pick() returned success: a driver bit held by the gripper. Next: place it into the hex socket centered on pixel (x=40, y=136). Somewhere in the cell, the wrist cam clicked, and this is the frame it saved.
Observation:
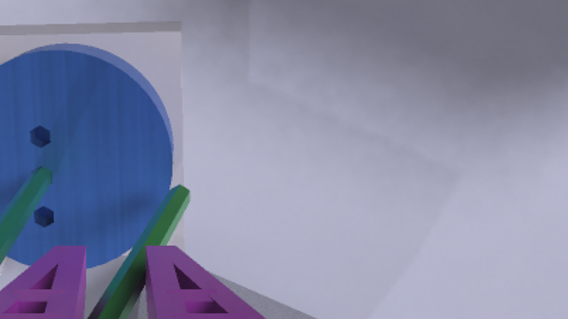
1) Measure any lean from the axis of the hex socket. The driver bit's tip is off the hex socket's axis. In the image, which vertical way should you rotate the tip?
Down
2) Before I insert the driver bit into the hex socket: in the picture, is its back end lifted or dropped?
Dropped
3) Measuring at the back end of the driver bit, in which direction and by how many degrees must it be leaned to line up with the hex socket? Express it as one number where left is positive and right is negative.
-10°
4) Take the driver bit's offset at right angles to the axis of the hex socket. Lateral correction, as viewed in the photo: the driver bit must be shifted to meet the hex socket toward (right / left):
Left
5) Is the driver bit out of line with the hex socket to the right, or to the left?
right
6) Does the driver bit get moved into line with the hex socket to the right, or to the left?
left
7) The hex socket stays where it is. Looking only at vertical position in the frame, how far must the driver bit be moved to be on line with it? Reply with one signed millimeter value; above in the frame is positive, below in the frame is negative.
+8.6 mm
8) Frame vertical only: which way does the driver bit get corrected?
Toward the top
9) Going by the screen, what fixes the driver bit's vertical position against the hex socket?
Bring it higher
